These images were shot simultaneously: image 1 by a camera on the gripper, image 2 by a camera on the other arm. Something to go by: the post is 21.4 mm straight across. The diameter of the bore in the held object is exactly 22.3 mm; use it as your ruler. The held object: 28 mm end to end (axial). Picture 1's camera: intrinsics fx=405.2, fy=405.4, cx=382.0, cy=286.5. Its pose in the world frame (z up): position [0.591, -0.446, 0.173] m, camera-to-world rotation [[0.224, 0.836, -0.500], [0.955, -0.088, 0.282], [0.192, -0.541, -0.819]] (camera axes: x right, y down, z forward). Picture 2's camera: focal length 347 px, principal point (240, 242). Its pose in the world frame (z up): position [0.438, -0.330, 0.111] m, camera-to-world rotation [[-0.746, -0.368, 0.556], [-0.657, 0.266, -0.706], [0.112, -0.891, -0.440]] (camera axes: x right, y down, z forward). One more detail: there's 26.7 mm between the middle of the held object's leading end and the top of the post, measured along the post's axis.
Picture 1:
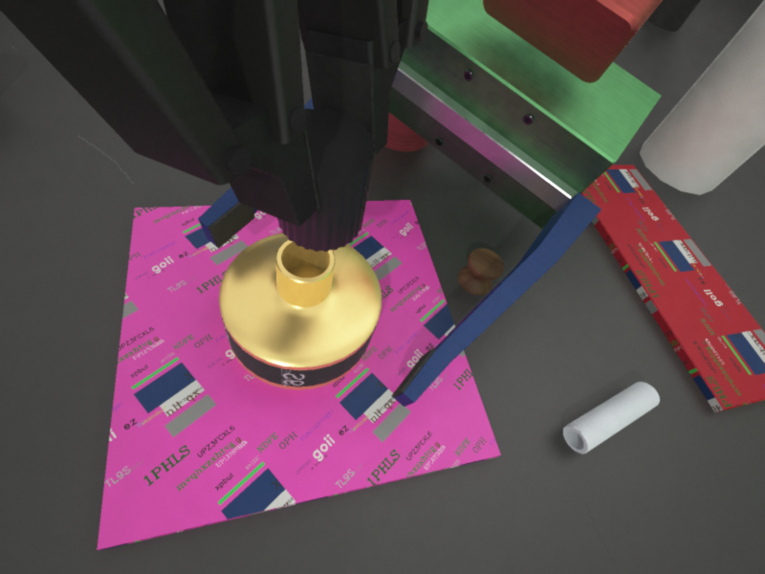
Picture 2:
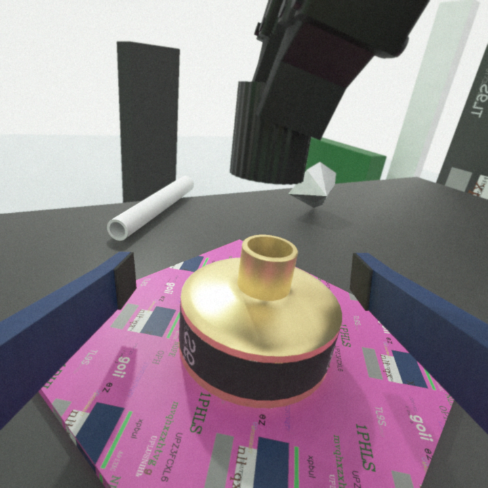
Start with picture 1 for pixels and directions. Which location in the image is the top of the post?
(306, 258)
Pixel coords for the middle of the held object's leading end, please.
(320, 216)
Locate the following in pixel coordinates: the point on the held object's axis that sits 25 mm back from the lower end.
(323, 153)
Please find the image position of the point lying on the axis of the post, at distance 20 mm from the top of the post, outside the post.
(308, 220)
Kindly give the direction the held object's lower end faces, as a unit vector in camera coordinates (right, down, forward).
[-0.16, 0.50, 0.85]
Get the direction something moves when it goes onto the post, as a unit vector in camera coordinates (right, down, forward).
[-0.19, 0.54, 0.82]
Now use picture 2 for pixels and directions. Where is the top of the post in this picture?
(270, 246)
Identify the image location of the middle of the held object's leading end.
(266, 175)
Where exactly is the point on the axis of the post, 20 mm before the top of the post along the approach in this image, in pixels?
(278, 196)
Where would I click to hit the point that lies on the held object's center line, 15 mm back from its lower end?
(272, 130)
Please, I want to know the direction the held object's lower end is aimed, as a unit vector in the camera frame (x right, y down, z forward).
[-0.11, 0.92, 0.38]
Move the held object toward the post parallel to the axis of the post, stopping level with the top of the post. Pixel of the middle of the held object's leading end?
(256, 244)
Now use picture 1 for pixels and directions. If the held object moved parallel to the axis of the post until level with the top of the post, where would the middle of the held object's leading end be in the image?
(315, 267)
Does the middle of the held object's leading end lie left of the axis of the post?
No
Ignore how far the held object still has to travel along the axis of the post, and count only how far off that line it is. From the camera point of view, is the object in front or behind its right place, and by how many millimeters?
In front, 3.8 mm
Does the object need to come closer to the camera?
No.
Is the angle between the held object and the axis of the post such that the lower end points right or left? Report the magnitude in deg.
Right, 2°
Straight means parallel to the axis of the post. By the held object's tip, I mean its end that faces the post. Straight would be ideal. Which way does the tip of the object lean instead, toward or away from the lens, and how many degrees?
Away from the lens, 3°
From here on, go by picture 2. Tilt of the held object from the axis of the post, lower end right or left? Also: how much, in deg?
Right, 1°
